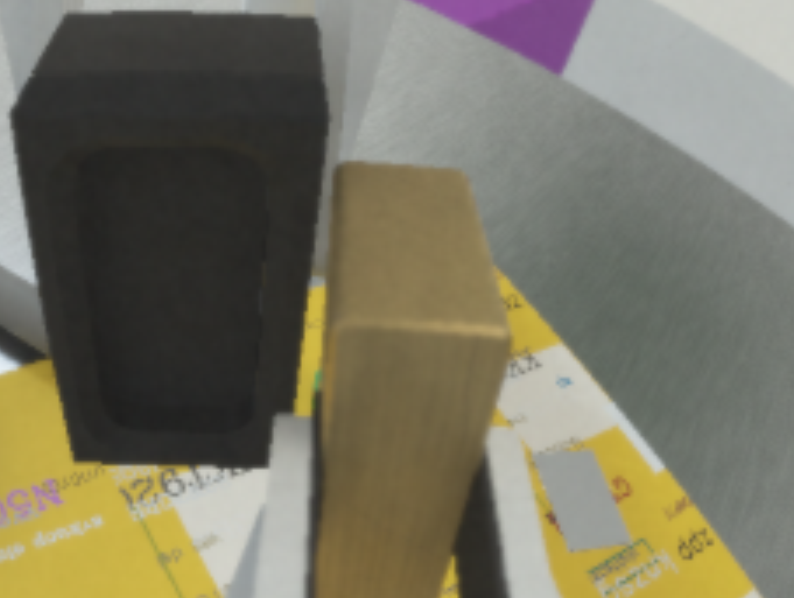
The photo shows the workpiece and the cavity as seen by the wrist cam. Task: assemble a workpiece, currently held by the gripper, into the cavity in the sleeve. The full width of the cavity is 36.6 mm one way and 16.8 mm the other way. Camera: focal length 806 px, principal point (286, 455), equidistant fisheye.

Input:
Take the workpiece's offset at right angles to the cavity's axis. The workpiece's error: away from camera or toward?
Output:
Toward the camera.

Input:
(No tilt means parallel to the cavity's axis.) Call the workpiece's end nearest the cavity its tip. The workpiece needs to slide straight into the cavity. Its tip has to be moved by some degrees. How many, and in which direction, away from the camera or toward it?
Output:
5 degrees, toward the camera.

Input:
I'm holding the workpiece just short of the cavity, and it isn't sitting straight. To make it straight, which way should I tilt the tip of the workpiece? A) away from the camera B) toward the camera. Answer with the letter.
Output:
B

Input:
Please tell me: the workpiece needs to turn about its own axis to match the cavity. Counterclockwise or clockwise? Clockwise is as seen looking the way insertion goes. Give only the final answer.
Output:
Clockwise

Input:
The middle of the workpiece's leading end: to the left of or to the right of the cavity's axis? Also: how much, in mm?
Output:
19.3 mm right

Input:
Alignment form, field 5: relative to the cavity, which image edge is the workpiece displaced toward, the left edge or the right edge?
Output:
Right edge

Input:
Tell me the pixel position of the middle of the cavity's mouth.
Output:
(172, 325)

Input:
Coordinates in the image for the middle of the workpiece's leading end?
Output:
(384, 318)

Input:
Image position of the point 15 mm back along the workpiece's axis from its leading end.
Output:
(391, 438)

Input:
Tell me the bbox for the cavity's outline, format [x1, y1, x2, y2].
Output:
[63, 158, 272, 448]

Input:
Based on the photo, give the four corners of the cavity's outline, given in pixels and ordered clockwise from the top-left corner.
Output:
(63, 158), (272, 162), (253, 448), (103, 444)

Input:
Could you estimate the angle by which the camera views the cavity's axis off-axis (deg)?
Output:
43

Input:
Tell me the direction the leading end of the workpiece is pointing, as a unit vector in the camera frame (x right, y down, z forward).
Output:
[0.05, -0.73, 0.69]

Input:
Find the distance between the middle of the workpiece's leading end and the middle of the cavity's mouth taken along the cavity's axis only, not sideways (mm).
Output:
3.4

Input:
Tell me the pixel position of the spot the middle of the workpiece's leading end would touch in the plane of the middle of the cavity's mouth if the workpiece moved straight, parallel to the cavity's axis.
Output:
(380, 293)

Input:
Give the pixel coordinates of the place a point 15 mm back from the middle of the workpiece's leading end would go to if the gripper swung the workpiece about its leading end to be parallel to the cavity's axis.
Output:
(403, 451)

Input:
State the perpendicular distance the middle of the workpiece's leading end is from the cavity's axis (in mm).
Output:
19.7
